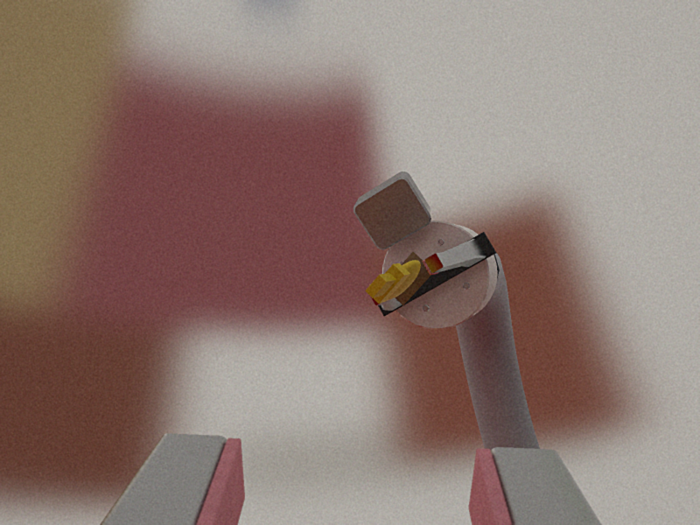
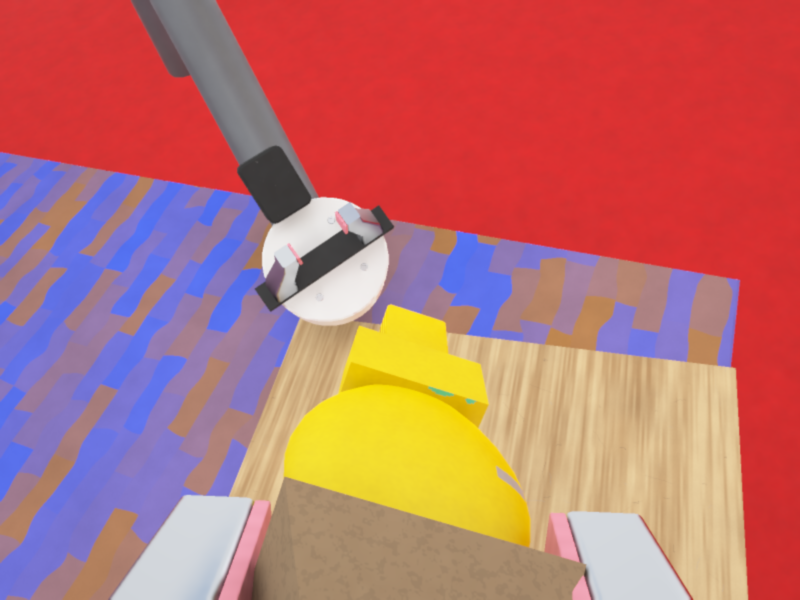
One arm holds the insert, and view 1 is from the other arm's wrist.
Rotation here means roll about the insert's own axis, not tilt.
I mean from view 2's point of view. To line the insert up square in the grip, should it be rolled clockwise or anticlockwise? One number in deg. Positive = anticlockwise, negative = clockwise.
17
